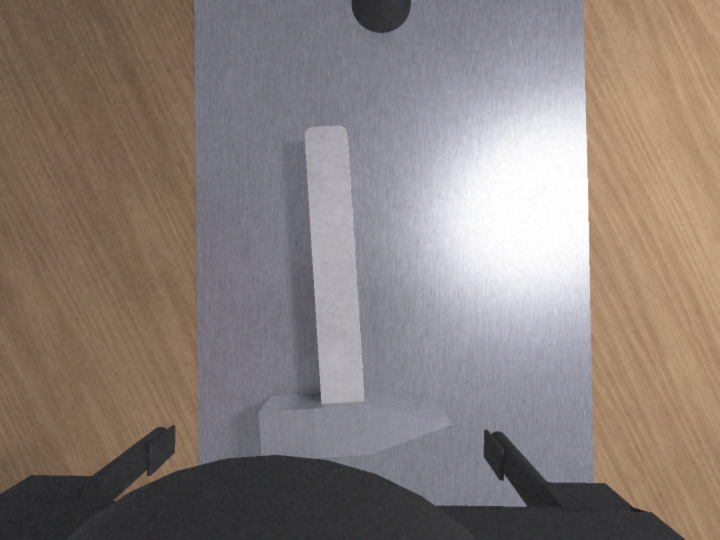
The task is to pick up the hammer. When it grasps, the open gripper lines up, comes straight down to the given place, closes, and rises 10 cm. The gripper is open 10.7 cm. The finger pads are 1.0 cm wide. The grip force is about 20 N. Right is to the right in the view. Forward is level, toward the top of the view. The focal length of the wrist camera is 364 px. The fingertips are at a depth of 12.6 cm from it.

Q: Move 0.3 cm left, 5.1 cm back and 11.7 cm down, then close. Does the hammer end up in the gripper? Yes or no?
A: No
